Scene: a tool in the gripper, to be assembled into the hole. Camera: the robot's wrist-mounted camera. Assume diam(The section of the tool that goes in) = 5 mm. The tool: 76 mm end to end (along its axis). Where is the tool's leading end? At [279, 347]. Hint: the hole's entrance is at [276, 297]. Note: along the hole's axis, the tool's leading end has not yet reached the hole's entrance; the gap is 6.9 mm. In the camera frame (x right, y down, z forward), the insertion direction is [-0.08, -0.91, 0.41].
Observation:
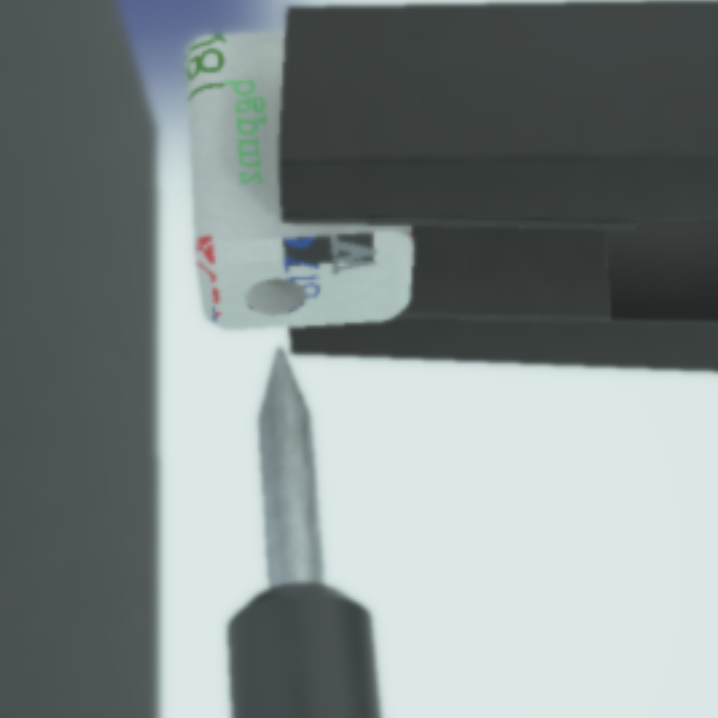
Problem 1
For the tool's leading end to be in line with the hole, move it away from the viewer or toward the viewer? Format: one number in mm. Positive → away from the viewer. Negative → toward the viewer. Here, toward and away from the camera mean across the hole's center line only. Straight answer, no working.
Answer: 1.9

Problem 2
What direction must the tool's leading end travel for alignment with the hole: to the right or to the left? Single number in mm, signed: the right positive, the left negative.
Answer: 0.0

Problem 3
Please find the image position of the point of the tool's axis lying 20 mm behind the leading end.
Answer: [293, 544]

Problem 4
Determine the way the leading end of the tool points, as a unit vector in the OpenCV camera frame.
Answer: [-0.08, -0.91, 0.41]

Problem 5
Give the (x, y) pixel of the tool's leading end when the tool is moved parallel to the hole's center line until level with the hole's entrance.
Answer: [275, 285]

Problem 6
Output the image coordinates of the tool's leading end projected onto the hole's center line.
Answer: [280, 359]
